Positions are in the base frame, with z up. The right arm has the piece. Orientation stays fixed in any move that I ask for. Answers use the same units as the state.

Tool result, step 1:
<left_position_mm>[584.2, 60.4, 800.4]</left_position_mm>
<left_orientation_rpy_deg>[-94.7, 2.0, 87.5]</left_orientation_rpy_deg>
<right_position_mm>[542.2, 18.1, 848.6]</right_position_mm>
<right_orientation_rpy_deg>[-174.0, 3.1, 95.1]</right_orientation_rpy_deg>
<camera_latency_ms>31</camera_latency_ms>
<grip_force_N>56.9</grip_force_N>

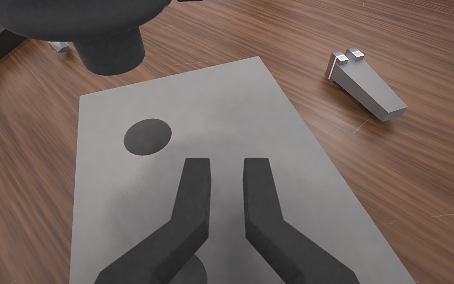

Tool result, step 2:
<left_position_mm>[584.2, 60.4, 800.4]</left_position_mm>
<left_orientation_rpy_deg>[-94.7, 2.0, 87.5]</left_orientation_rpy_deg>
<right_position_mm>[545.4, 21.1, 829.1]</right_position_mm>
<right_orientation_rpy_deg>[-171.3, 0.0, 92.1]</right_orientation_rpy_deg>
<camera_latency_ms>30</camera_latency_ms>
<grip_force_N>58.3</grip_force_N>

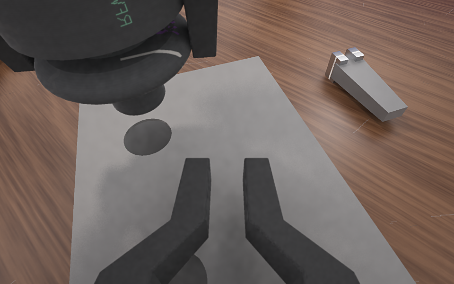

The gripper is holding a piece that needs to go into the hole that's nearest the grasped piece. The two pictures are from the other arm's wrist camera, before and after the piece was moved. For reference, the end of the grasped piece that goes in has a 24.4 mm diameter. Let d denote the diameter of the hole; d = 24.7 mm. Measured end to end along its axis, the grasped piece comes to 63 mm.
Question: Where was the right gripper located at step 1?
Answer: [542.2, 18.1, 848.6]
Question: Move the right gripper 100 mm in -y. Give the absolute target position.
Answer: [545.4, -78.9, 829.1]
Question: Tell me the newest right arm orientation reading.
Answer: [-171.3, 0.0, 92.1]
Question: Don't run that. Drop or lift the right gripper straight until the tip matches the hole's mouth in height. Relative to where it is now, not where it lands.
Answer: [0.0, 0.0, -21.6]
